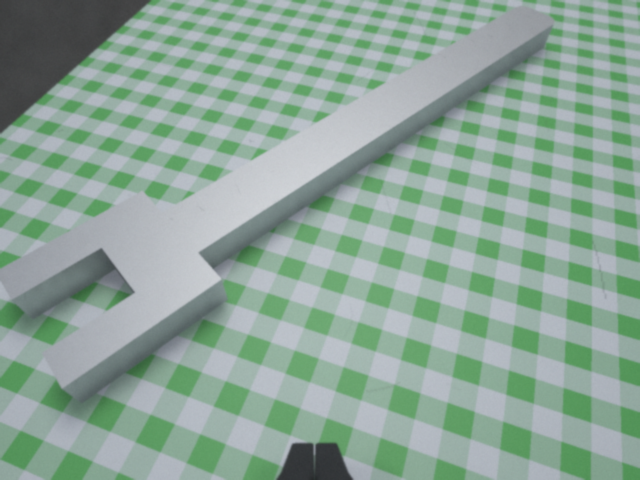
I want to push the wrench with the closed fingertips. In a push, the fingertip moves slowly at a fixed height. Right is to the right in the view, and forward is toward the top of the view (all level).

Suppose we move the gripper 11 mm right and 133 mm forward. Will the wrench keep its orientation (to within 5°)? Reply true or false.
true

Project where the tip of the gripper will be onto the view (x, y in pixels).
[340, 139]
